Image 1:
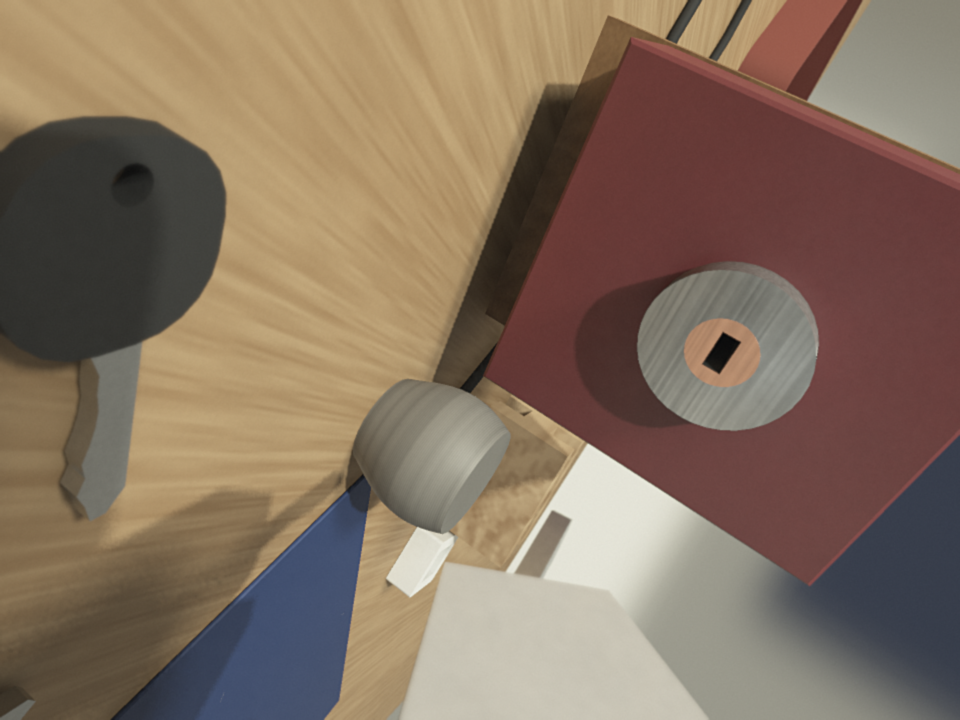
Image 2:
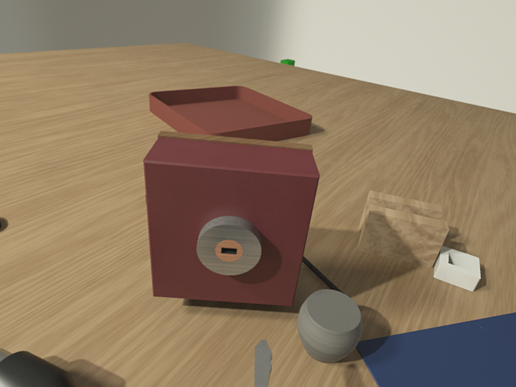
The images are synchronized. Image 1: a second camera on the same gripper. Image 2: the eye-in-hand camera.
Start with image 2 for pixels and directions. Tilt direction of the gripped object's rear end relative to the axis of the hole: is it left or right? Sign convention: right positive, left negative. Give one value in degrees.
0
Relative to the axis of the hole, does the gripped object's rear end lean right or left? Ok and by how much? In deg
0°
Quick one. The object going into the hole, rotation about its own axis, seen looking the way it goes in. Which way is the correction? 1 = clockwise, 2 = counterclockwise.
1
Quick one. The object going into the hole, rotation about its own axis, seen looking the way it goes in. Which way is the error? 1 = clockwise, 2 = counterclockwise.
2
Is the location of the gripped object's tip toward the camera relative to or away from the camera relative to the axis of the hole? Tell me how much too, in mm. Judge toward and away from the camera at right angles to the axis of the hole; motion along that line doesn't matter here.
Away, 7.5 mm
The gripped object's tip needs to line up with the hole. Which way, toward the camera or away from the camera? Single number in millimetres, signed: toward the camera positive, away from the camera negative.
+7.5
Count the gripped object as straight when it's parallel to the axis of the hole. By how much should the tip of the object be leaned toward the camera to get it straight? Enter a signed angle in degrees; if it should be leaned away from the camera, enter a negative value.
3°
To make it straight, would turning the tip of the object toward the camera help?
Yes
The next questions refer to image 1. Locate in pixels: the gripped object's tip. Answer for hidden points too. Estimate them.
(561, 519)
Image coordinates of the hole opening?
(721, 353)
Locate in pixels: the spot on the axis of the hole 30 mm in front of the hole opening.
(682, 426)
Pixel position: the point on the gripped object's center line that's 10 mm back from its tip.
(535, 565)
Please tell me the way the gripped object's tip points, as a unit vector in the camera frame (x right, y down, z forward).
[0.42, -0.36, 0.83]
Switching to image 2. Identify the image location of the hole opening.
(229, 251)
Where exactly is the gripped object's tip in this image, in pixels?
(263, 342)
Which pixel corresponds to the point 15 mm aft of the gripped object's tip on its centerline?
(264, 381)
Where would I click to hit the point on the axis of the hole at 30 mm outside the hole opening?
(223, 302)
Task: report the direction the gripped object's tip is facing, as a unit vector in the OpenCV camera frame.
[0.00, -0.44, 0.90]
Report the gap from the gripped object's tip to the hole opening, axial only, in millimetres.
41.1 mm
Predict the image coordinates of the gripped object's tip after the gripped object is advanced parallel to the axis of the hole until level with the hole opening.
(262, 265)
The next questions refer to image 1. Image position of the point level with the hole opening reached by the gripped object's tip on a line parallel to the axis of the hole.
(643, 401)
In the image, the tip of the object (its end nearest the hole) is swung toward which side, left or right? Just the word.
left
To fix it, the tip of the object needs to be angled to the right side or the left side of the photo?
It needs to be angled to the right side.
